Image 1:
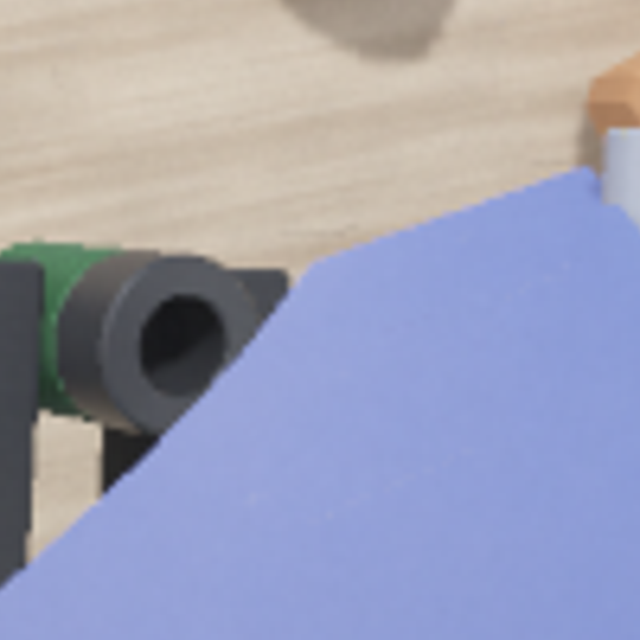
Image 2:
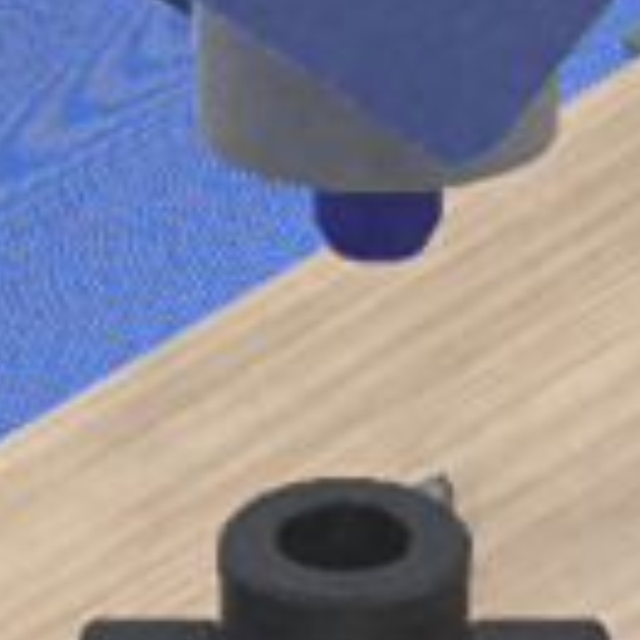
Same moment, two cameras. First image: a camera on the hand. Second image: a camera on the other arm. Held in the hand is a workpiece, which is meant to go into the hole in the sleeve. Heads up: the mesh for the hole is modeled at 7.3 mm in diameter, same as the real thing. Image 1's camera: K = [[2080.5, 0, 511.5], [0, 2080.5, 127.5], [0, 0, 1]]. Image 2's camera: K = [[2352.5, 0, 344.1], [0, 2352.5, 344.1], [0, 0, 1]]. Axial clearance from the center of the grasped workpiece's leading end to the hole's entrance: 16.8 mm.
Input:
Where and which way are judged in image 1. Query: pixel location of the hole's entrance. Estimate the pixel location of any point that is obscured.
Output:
(185, 346)
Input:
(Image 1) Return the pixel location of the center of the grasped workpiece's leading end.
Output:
(337, 373)
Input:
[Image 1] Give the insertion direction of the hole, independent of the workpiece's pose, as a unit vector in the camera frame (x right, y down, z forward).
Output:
[-0.64, 0.00, 0.77]
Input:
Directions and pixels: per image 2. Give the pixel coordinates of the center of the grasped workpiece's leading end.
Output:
(377, 243)
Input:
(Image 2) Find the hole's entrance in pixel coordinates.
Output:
(344, 534)
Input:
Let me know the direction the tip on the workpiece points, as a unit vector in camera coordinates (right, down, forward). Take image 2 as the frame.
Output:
[0.01, 0.90, 0.44]
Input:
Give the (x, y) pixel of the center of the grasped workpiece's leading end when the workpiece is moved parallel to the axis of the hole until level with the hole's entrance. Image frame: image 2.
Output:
(375, 538)
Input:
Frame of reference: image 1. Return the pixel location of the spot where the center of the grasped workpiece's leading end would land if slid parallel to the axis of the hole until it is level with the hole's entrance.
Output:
(204, 353)
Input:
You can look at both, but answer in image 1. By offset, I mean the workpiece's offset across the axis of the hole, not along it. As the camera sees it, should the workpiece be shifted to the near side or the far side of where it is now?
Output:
the near side
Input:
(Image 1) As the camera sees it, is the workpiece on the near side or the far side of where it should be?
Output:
the far side
